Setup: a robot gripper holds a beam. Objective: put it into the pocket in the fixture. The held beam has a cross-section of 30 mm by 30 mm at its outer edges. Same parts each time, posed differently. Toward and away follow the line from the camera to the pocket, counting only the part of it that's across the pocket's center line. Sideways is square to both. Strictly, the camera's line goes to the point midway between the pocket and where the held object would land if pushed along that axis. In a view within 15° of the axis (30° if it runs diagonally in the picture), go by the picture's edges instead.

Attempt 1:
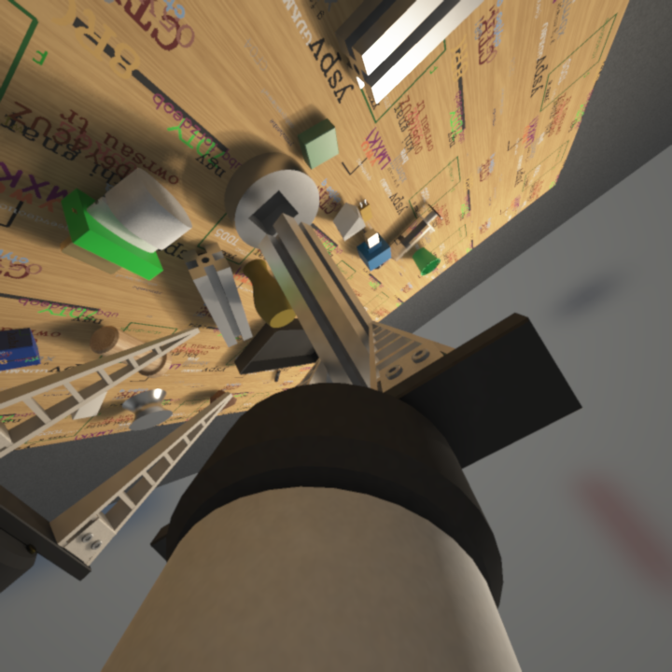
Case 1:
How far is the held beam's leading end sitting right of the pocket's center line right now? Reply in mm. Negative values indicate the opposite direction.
-2

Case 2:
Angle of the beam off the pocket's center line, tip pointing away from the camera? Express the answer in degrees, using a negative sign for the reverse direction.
-1

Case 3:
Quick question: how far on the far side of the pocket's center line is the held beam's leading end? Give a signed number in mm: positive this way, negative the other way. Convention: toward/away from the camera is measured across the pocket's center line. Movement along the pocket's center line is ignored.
-7

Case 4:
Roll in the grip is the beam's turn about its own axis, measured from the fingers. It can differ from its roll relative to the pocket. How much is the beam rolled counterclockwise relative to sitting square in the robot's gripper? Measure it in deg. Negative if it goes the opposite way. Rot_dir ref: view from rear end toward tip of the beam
17

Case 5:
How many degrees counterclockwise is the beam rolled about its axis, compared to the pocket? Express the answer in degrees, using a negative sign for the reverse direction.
17

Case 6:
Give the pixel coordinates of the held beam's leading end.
[285, 235]

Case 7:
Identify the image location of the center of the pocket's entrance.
[274, 215]

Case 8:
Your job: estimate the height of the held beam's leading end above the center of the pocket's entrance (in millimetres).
27

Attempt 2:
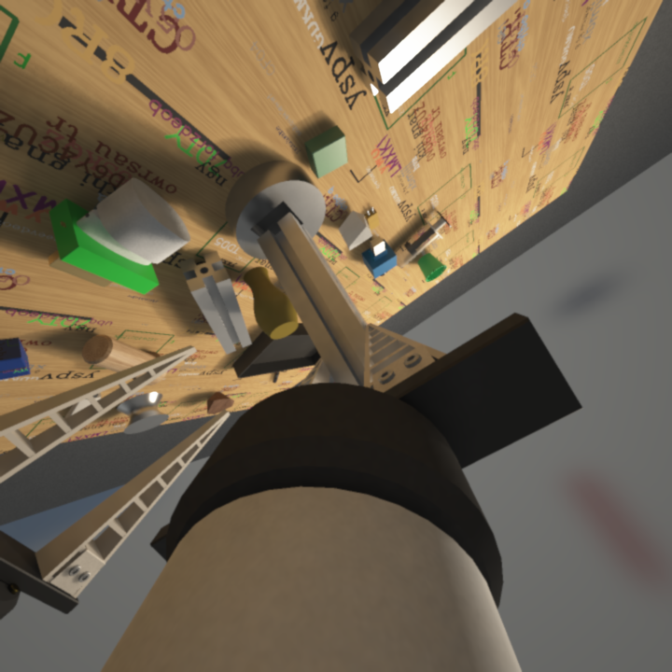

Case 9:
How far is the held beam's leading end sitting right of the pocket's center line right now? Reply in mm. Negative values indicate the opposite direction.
0

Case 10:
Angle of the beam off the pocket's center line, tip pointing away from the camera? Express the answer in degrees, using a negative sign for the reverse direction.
0

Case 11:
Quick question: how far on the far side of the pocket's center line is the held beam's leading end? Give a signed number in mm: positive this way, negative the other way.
0

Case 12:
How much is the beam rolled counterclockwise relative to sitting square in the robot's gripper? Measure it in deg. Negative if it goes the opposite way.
0

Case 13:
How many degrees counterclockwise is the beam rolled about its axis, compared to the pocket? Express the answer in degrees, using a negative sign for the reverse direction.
0

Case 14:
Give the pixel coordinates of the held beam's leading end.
[284, 236]

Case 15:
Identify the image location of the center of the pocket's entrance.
[278, 226]

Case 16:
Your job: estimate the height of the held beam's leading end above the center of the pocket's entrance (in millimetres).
11

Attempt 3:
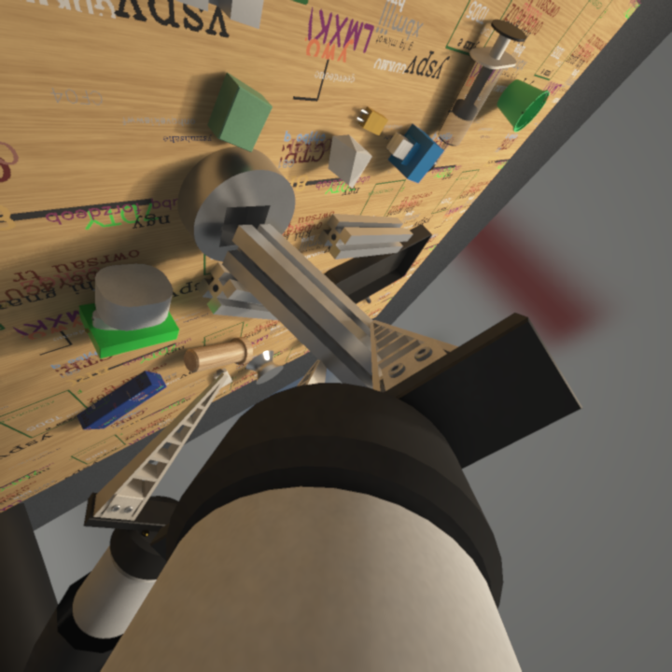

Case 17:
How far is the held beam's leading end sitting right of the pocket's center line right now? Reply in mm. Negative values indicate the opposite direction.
-6

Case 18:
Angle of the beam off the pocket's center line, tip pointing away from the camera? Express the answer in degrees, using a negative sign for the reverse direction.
-8

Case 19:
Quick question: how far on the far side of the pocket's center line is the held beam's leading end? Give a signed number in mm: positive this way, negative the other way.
3

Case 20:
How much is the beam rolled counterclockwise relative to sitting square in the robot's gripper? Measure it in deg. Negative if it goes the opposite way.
22

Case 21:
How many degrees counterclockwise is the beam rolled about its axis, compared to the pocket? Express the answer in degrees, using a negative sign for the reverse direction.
-14

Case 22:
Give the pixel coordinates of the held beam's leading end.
[246, 243]

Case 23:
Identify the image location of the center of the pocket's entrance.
[244, 226]

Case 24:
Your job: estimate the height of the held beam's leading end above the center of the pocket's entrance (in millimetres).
9

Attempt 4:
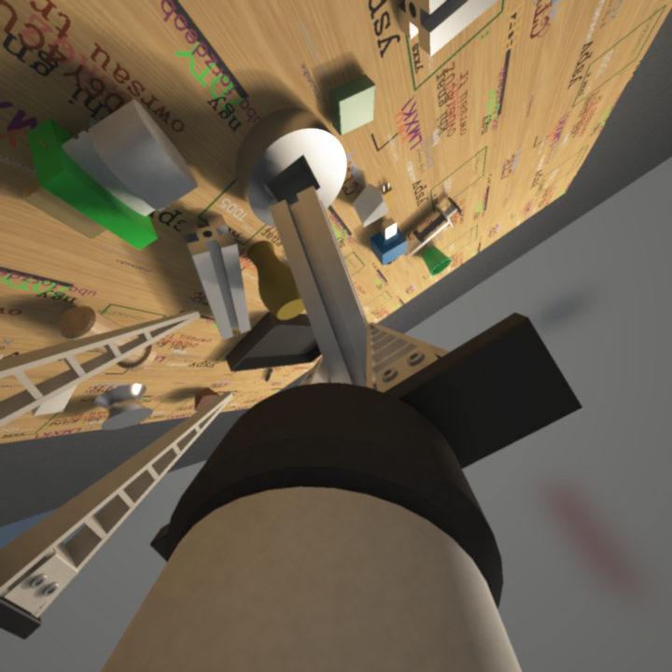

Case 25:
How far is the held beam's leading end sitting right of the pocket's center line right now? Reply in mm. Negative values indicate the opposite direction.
-5

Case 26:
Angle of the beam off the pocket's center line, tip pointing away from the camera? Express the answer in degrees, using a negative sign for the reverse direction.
-13

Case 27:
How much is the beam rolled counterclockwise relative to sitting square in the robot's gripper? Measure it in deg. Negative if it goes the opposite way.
-3

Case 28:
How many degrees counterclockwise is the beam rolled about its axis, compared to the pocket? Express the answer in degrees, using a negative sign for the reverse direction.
-1

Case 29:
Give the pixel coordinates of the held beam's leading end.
[298, 207]

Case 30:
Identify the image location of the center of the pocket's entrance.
[293, 186]

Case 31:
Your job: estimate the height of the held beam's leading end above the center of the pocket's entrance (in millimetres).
16

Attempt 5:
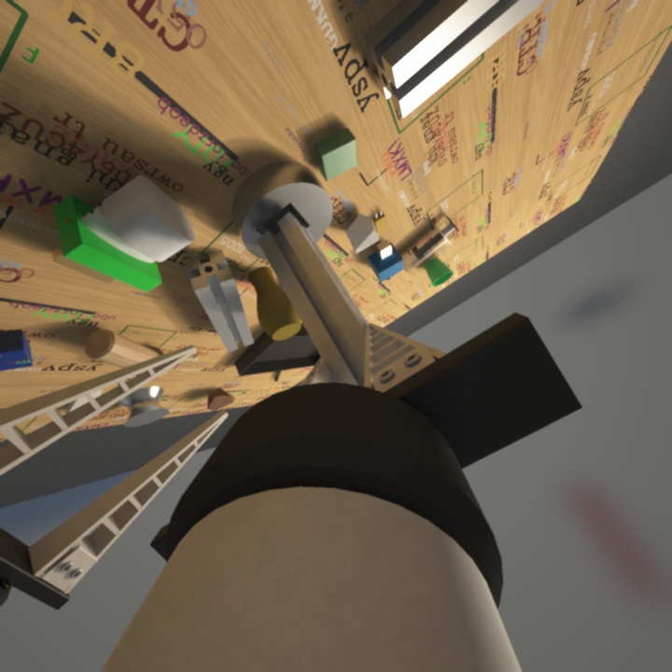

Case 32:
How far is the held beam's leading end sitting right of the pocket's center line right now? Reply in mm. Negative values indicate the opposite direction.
-3

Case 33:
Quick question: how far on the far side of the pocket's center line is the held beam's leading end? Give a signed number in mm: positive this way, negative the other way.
1

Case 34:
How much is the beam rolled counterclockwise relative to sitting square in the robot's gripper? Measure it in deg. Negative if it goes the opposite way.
2

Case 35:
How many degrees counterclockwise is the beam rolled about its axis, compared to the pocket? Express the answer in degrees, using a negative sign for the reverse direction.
2

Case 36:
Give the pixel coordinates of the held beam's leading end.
[284, 236]

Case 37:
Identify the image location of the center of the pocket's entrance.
[284, 227]

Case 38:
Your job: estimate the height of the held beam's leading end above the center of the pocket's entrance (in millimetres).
6
